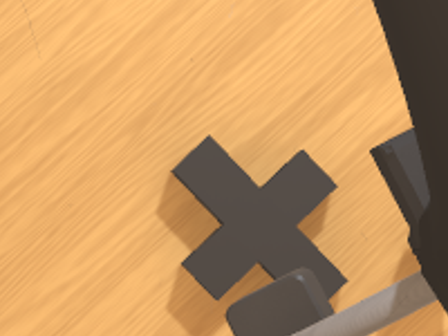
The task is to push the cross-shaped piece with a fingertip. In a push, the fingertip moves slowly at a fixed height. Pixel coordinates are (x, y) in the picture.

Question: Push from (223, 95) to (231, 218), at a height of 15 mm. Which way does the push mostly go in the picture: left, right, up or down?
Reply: down

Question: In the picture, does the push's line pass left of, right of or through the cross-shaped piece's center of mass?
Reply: Left of it

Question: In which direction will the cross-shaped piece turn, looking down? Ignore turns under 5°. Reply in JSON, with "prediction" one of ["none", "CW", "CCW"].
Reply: {"prediction": "CCW"}
